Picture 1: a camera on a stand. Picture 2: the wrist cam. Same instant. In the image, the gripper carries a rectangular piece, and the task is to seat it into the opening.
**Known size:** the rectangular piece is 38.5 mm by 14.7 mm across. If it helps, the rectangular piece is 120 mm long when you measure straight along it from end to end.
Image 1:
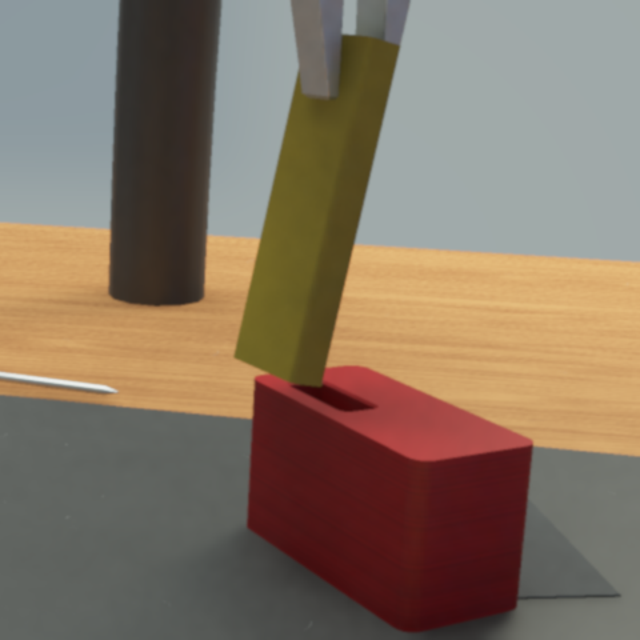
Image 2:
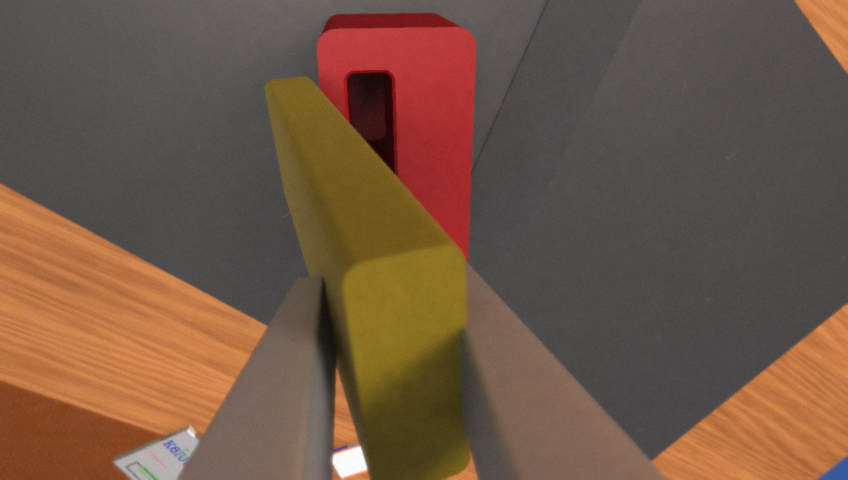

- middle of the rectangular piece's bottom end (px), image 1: (276, 371)
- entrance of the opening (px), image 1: (331, 395)
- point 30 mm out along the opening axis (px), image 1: (336, 315)
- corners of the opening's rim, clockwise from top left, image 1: (286, 383), (319, 379), (379, 407), (344, 411)
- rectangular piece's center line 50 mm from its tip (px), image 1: (307, 234)
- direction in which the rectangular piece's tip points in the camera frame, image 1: [-0.22, 0.97, 0.11]
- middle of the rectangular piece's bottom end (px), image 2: (298, 140)
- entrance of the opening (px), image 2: (372, 131)
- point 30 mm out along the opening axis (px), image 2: (375, 159)
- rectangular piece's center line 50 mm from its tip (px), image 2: (324, 195)
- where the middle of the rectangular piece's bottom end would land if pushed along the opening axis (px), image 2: (301, 130)
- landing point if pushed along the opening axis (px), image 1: (274, 400)
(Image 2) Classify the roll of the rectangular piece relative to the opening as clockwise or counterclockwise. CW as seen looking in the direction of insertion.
counterclockwise
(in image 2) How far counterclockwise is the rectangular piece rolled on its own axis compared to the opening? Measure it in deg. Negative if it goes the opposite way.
3
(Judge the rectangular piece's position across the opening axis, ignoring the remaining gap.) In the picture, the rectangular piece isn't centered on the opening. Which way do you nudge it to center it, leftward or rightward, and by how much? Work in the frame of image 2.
Rightward, 23.6 mm
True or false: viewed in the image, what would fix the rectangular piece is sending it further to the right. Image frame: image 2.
True
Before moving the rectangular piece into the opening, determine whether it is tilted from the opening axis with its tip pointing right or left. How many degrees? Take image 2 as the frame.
left, 12°
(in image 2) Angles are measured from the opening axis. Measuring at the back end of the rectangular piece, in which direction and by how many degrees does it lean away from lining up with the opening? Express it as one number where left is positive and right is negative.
-12°
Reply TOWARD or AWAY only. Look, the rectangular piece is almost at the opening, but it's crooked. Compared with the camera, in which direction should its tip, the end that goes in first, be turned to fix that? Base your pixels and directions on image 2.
TOWARD
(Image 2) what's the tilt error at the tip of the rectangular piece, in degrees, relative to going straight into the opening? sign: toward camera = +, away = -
-2°
